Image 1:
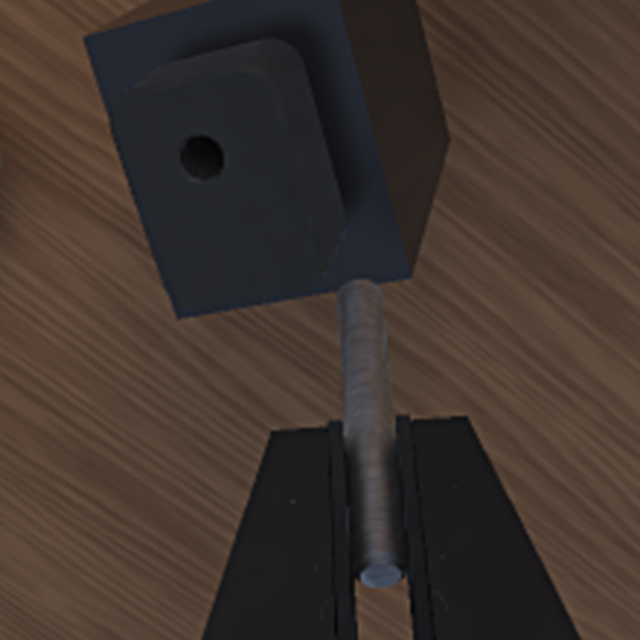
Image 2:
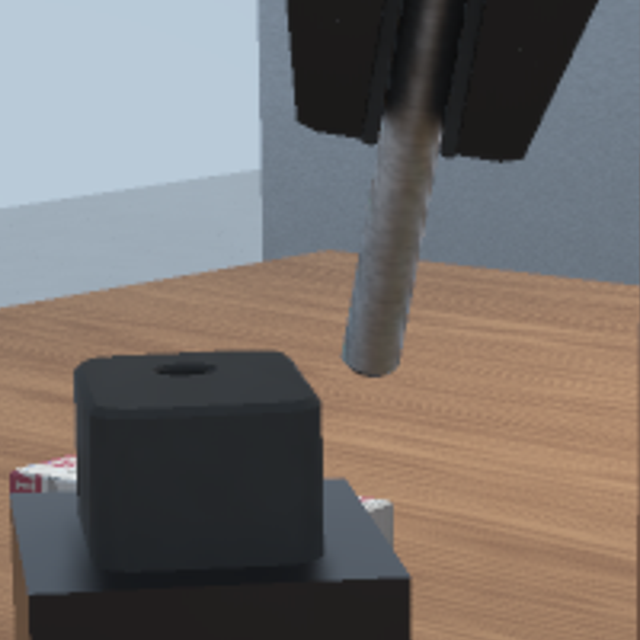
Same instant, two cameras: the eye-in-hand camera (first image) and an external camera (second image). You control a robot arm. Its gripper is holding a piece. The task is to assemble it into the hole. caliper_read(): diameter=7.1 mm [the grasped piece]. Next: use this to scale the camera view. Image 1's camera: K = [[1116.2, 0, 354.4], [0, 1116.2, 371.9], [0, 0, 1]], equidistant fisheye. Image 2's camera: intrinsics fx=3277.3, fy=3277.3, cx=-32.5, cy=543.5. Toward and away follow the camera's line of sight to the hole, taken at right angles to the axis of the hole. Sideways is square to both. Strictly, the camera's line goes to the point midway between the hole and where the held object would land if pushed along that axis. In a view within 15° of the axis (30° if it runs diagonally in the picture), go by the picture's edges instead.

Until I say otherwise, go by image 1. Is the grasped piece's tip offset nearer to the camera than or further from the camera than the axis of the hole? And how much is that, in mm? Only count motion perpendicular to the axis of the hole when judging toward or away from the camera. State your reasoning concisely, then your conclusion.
Image 1: tip at (359,292), hole at (201,159)
Image 2: tip at (368,367), hole at (184,369)
Let g be the gap along the axis, d the offset away from image 1's camera, and s the offset to the right in image 1
s ≈ 32.5 mm
In image 1 it looks -1.4 mm out along the axis: 0.42 g + 0.89 d - 0.2 s = -1.4
In image 2 it looks -0.4 mm out along the axis: 0.98 g - 0.14 d - 0.12 s = -0.4
Solving: g = 4.1 mm, d = 3.8 mm
=> further, 3.8 mm
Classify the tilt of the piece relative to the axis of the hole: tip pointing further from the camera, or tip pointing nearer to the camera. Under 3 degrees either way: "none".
nearer
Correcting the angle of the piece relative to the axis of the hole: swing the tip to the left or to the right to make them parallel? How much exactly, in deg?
right, 18 degrees
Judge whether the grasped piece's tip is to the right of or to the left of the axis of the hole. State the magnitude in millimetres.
right, 32.5 mm
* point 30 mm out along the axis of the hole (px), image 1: (138,228)
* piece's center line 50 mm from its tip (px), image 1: (378,546)
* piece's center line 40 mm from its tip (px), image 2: (424,61)
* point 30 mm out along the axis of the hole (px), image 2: (178,137)
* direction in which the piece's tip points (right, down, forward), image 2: [-0.10, 0.86, 0.51]
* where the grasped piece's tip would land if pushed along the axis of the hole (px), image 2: (369,399)
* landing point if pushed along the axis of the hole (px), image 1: (363,282)
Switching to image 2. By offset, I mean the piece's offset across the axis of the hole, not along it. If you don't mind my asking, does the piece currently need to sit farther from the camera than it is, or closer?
farther
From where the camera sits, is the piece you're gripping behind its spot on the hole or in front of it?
In front
